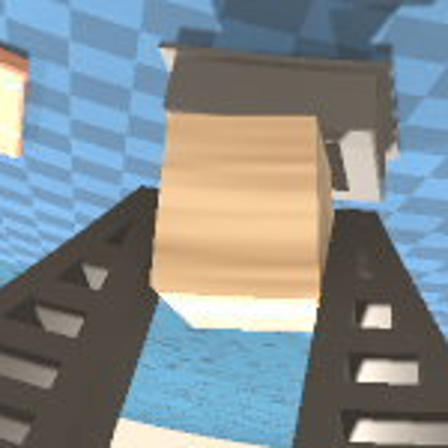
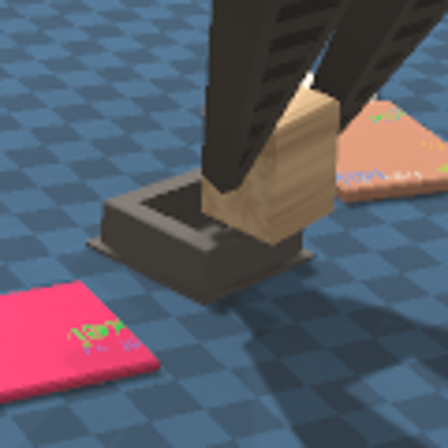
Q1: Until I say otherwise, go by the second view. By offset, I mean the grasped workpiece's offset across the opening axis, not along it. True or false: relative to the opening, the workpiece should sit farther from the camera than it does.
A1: True
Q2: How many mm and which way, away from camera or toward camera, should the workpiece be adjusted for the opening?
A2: 10 mm away from the camera.
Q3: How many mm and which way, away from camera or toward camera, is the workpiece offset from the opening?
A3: 10 mm toward the camera.
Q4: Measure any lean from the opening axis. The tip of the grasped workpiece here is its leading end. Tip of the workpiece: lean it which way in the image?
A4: Left
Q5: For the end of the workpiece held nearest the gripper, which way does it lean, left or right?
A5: left
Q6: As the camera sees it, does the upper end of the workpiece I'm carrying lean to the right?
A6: No
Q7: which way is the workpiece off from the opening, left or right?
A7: right
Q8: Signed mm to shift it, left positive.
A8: 12 mm
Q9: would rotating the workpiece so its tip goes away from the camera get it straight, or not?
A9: no
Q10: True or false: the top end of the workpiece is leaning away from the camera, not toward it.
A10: False
